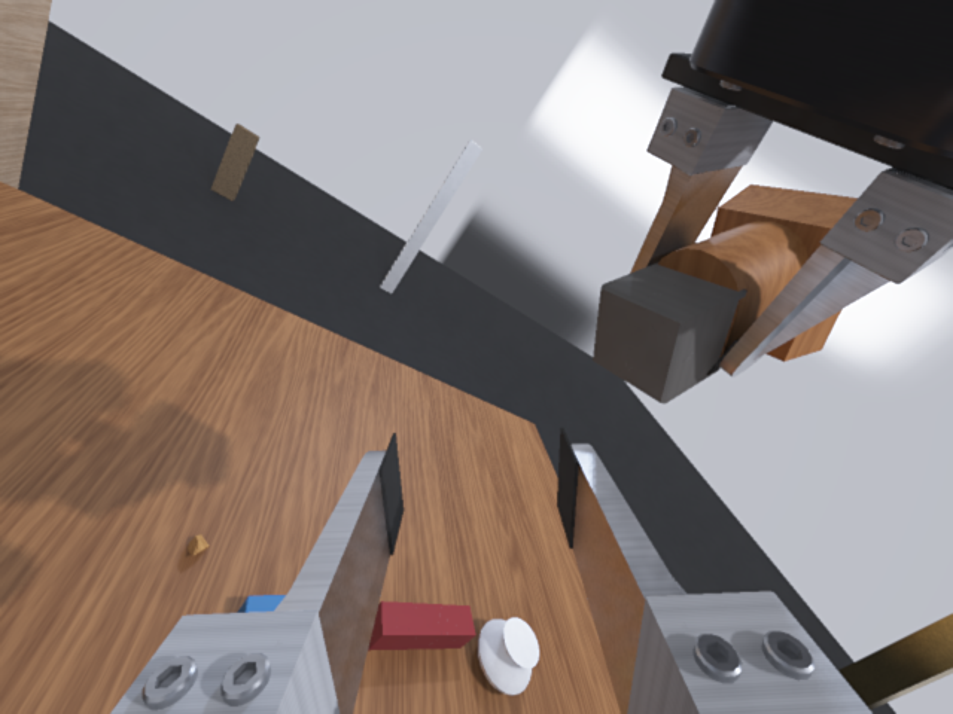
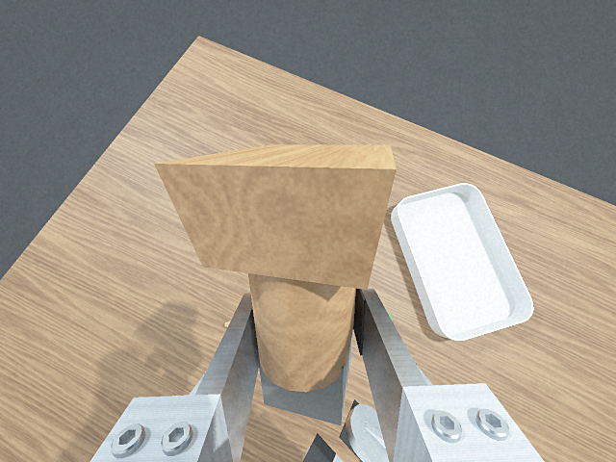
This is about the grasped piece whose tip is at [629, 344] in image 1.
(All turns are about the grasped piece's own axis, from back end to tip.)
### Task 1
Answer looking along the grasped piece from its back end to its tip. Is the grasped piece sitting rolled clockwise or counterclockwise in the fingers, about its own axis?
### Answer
clockwise

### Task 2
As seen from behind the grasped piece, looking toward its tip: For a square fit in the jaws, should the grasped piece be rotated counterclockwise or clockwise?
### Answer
counterclockwise

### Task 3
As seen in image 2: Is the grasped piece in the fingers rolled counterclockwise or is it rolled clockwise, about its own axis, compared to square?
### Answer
clockwise
